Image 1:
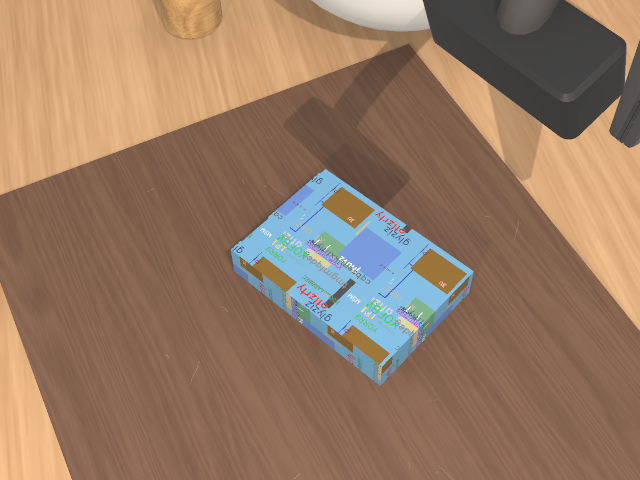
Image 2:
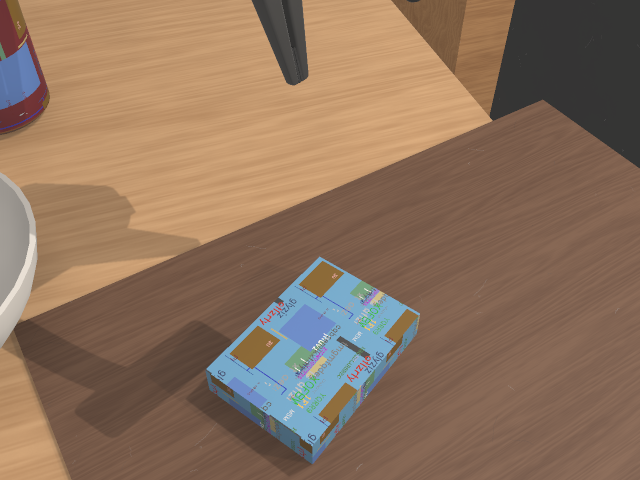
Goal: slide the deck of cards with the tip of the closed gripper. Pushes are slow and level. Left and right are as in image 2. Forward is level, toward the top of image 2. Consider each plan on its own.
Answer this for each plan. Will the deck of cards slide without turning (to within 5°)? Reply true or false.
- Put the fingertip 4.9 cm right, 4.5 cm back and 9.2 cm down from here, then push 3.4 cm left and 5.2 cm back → true
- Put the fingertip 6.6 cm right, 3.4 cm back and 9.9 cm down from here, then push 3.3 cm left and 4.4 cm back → true
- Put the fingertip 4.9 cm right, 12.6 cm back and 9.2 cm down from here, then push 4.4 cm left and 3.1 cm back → false
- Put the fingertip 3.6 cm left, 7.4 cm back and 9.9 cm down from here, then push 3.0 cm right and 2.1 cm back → true
